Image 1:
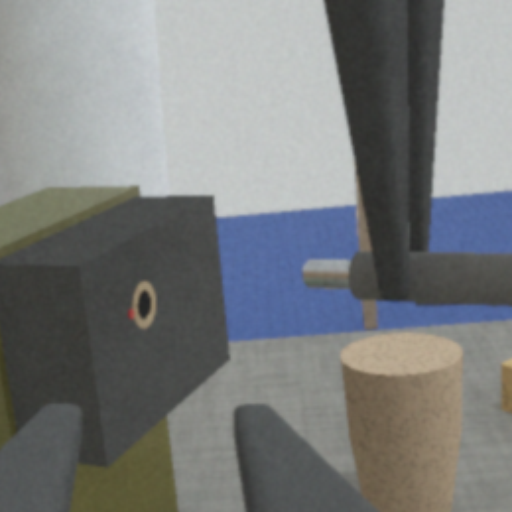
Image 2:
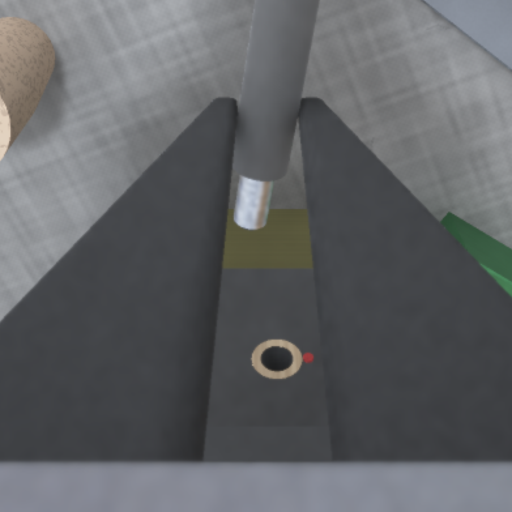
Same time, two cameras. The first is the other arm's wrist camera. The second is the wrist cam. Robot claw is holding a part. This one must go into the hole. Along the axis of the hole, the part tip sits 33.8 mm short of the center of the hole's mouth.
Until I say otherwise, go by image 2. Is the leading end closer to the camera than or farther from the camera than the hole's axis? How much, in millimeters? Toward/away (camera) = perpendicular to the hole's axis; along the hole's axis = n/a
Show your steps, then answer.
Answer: Image 2: leading end at (249, 222), hole at (276, 358)
Image 1: leading end at (306, 273), hole at (144, 304)
Let g be the gap along the axis, d the offset away from image 2's camera, and s the offset to the right in image 2
s ≈ -4.8 mm
In image 2 it looks 19.9 mm out along the axis: 0.71 g + 0.7 d + 0.02 s = 19.9
In image 1 it looks -7.3 mm across the axis (down is positive): 0.94 d + 0.33 s = -7.3
Solving: g = 34.2 mm, d = -6.1 mm
=> 6.1 mm closer
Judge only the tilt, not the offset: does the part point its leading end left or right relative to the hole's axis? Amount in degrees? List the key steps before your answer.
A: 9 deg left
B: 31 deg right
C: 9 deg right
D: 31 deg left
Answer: Leading end at (249, 222)
30 mm back along its center line: (278, 54)
If it were straight, that would be at (247, 49)
The difference has a component of 30.2 px right
At about 6.76 px/mm, that's 30.2 / 6.76 = 4.5 mm
Its tail end leans asin(4.5 / 30) = 9° that way, so its leading end points left
=> A
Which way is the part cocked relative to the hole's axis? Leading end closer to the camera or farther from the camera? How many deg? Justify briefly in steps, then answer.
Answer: If it were straight, the part would be seen about 56° from end-on
It's seen about 54° from end-on
Its tail end leans 56 - 54 = 2° closer to the camera, so its leading end points farther from the camera
=> 2 deg farther
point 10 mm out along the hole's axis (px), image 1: (188, 306)
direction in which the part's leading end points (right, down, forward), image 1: [-0.80, -0.05, 0.60]
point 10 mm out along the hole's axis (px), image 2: (277, 315)
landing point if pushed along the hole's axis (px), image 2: (250, 384)
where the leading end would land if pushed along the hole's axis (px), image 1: (151, 270)
